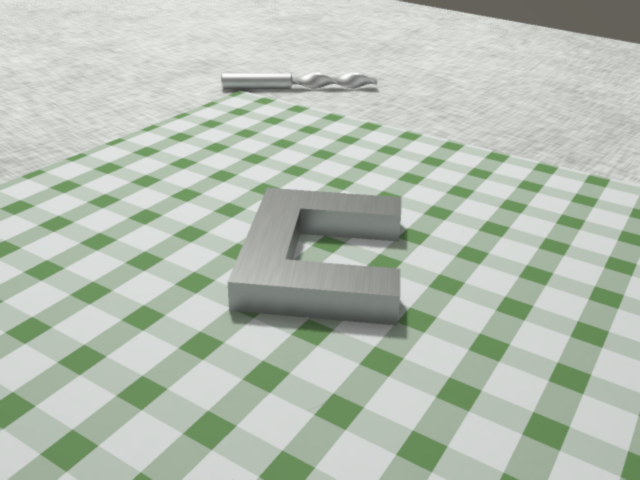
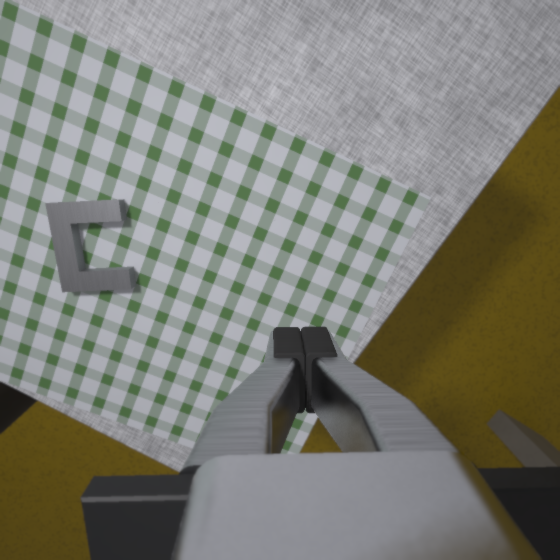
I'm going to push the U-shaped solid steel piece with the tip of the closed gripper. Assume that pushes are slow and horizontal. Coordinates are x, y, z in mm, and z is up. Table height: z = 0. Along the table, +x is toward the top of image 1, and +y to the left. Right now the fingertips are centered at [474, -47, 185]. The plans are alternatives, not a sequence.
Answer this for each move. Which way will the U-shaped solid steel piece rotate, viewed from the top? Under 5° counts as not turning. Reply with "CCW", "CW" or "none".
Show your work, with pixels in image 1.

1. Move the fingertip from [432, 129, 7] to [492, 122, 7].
Center of mass: [310, 247]
Path: [258, 394] to [290, 276]
Looking along the push, its line passes 4 mm left of the center of mass.
That leaves almost no lever to turn it.
Answer: none

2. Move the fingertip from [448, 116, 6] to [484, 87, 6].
Center of mass: [310, 247]
Path: [306, 362] to [391, 295]
Looking along the push, its line passes 42 mm right of the center of mass.
Pushing on the right turns it counterclockwise.
Answer: CCW
